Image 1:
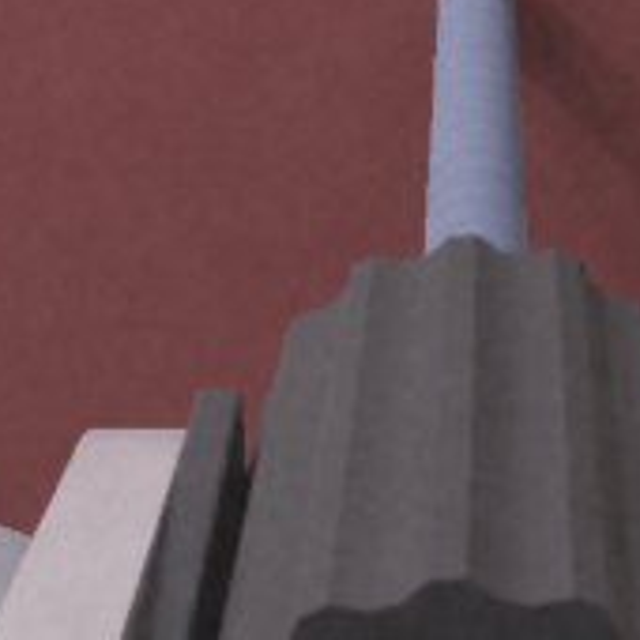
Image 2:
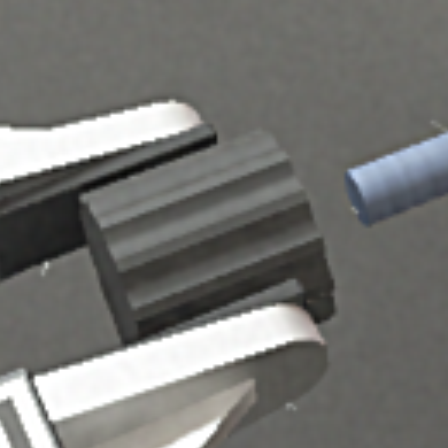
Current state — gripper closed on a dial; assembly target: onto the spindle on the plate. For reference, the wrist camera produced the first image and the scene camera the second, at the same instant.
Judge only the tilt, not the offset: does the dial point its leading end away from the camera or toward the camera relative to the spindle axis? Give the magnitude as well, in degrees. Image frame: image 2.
1° toward
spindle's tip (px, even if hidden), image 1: [476, 330]
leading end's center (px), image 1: [476, 421]
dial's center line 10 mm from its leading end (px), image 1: [472, 586]
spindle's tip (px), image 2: [356, 199]
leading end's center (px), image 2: [296, 223]
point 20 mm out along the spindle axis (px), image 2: [180, 268]
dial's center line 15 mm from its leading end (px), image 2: [162, 274]
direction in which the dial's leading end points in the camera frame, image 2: [0.91, -0.31, 0.26]
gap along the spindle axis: 7.0 mm
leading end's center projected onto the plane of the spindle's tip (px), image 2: [356, 199]
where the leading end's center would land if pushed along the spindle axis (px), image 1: [476, 330]
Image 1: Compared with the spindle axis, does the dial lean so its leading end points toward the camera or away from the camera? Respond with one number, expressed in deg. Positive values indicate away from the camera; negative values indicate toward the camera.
-1
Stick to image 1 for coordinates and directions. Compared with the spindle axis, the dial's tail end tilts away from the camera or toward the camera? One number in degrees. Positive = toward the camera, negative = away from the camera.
-1
